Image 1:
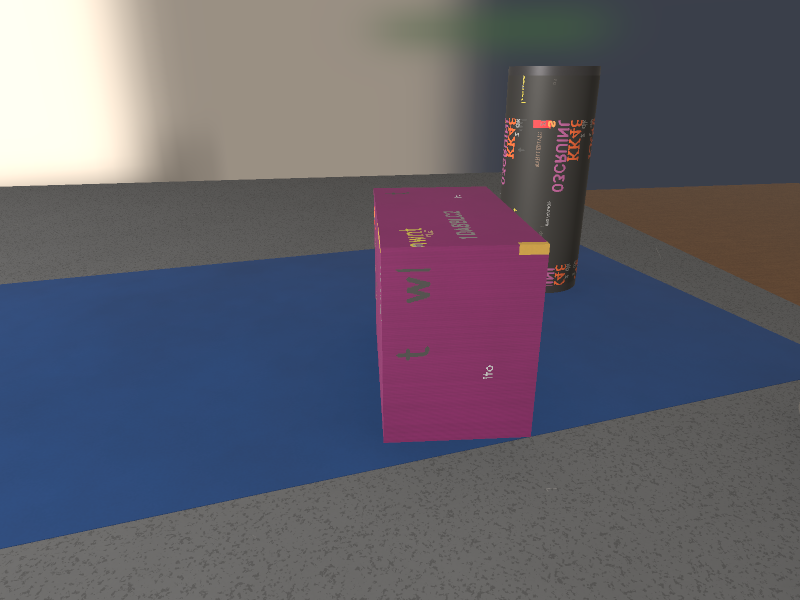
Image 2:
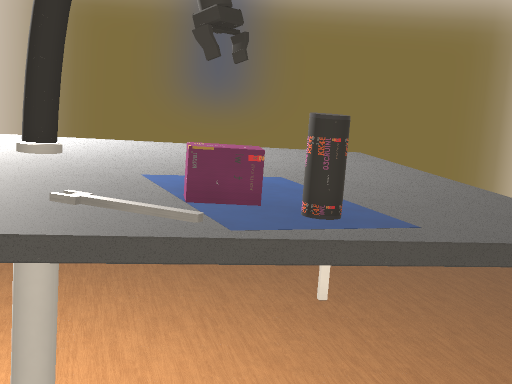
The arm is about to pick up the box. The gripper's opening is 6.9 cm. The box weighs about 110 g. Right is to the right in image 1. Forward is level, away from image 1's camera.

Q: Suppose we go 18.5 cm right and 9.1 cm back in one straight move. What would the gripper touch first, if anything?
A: Nothing
